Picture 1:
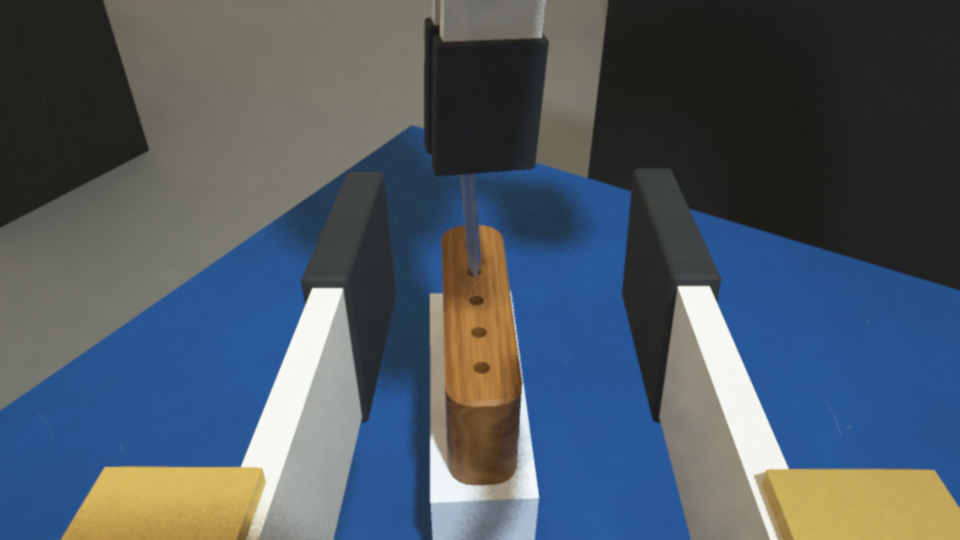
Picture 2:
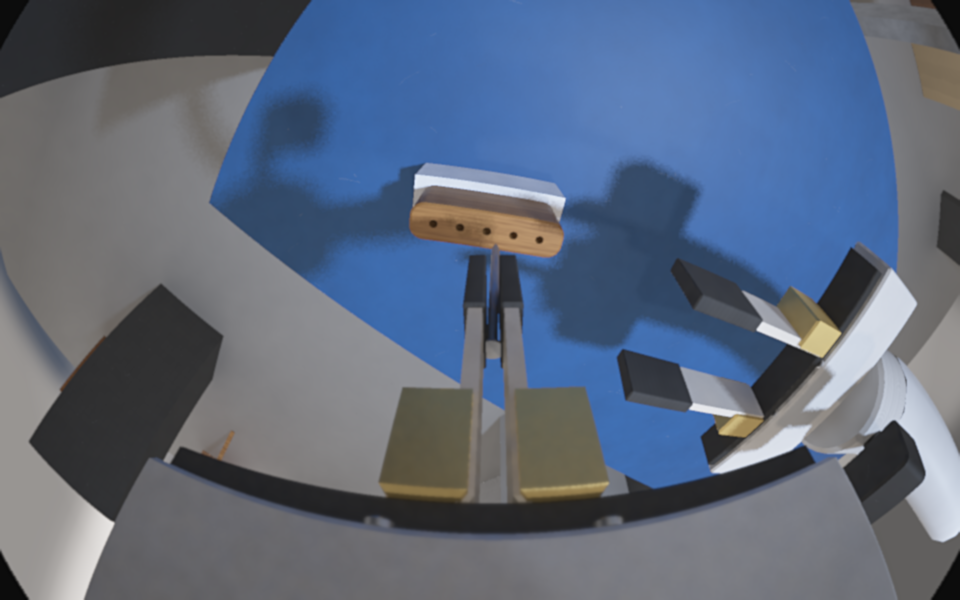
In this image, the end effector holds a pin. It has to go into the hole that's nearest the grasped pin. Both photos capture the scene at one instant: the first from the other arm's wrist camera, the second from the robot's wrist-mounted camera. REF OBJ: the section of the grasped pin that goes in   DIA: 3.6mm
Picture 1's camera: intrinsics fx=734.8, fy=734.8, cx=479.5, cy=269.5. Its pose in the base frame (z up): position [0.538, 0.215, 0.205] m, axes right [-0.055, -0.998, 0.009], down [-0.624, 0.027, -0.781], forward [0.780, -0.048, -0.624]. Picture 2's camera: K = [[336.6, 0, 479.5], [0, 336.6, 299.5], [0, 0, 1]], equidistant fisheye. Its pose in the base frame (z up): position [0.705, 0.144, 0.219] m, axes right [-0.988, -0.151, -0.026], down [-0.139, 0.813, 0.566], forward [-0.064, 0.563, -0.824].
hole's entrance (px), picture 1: (476, 300)
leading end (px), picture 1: (475, 278)
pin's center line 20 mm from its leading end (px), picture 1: (471, 216)
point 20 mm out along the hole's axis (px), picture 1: (476, 244)
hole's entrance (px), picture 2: (486, 231)
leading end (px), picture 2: (495, 243)
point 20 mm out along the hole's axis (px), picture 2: (486, 249)
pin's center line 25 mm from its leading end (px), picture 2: (494, 273)
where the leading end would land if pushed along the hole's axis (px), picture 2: (495, 233)
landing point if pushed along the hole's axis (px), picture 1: (475, 310)

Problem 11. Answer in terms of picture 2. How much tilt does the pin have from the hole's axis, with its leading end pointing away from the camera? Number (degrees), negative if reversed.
-3

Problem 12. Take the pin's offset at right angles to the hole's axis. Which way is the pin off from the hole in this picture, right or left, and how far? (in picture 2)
Right, 4.1 mm

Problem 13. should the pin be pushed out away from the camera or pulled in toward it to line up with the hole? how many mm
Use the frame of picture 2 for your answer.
pulled in toward the camera, 1.2 mm

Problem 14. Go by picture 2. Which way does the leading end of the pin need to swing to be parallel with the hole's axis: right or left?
left

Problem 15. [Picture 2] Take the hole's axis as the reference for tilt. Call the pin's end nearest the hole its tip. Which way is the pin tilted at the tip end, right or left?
Right

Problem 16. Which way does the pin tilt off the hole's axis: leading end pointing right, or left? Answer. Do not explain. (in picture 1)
right
